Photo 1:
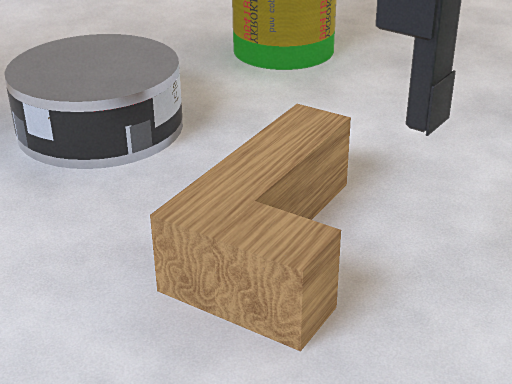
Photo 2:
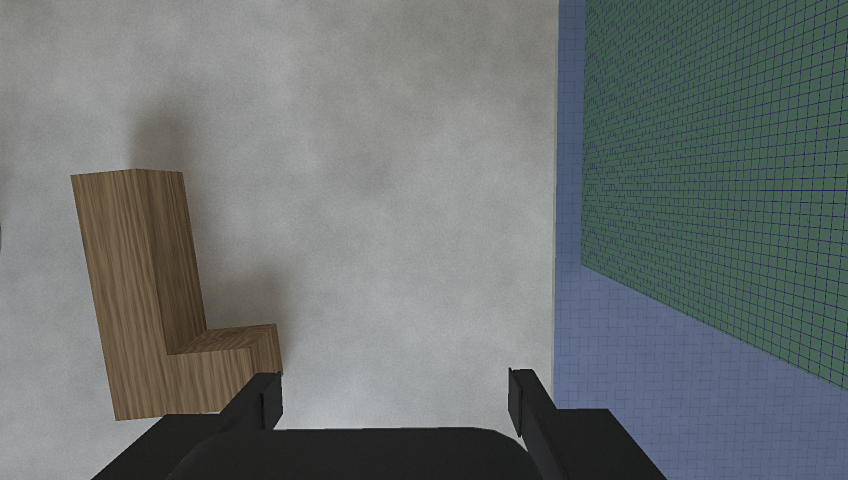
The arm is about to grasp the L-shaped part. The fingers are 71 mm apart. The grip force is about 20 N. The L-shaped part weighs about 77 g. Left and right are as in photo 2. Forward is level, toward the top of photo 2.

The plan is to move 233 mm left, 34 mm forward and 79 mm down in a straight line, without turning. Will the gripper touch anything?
Yes
